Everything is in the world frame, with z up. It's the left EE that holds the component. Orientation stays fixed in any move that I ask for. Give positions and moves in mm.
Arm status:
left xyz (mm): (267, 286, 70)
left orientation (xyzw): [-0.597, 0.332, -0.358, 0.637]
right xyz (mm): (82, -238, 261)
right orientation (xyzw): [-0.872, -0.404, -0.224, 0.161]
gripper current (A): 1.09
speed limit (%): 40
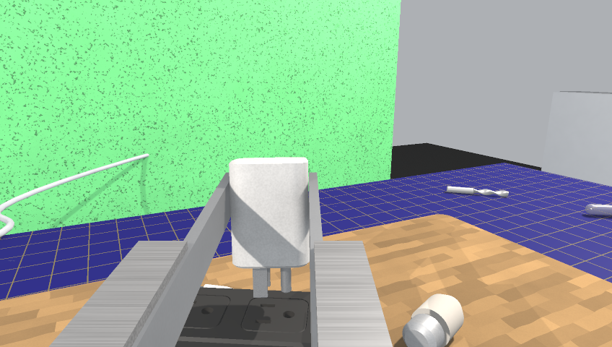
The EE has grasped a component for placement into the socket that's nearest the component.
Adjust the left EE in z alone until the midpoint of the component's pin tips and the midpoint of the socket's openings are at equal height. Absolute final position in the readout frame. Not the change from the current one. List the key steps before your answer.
Now at (267, 286, 70)
Move by (0, 0, -11)
x: 267 + 0 = 267
y: 286 + 0 = 286
z: 70 - 11 = 59
Final answer: (267, 286, 59)
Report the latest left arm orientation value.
[-0.597, 0.332, -0.358, 0.637]
